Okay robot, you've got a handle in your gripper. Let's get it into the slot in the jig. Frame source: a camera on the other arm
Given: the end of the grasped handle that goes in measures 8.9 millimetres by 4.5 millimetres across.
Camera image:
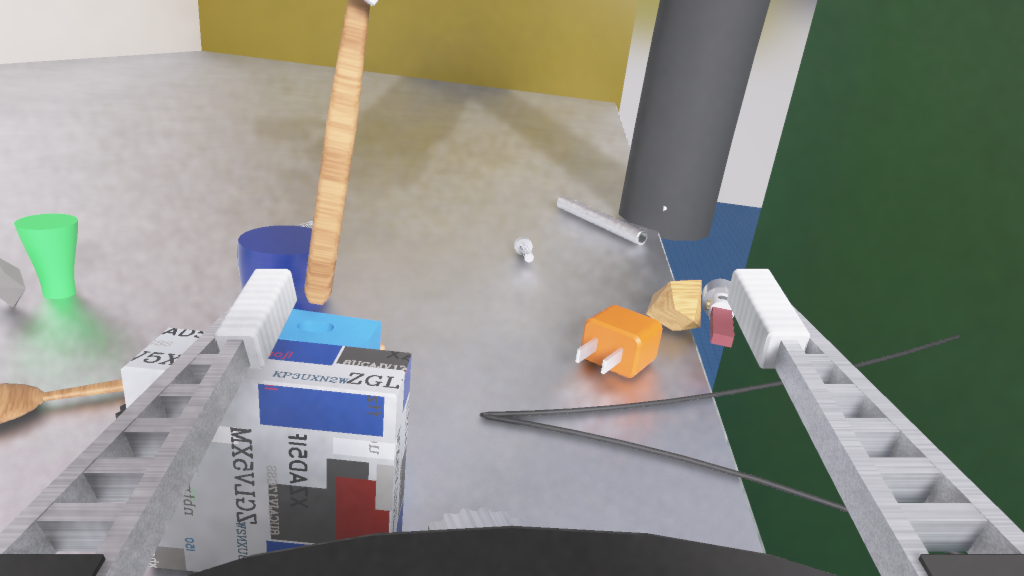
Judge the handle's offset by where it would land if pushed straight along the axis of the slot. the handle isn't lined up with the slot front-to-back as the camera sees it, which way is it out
forward, toward the camera
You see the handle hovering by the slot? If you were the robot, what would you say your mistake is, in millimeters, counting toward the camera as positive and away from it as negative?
+2.2 mm
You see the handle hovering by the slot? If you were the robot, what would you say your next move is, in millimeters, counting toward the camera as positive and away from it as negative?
-2.2 mm
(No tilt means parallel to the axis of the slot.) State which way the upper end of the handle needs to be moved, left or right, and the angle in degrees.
Left, 7 degrees
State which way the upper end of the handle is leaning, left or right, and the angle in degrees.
Right, 7 degrees
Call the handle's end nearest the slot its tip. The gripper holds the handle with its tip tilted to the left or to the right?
The tip is tilted to the left.
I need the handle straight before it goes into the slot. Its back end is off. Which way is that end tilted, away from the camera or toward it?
Toward the camera.
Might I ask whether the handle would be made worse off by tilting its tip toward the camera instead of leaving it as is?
No
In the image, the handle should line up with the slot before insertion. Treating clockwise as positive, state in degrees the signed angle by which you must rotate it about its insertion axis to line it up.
+12°
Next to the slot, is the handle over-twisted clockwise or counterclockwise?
counterclockwise
